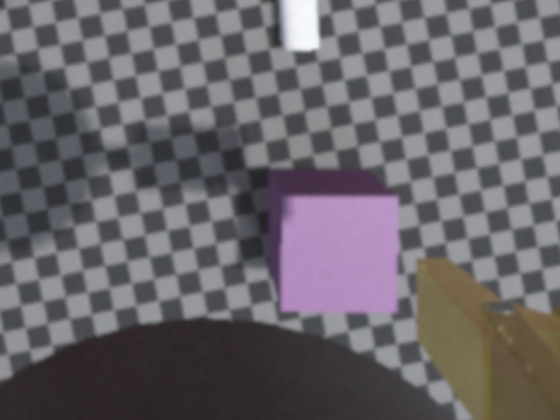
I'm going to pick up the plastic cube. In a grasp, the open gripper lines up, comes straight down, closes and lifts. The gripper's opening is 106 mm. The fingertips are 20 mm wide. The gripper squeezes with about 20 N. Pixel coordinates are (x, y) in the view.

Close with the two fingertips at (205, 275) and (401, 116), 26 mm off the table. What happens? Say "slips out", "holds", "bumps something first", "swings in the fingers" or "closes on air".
slips out
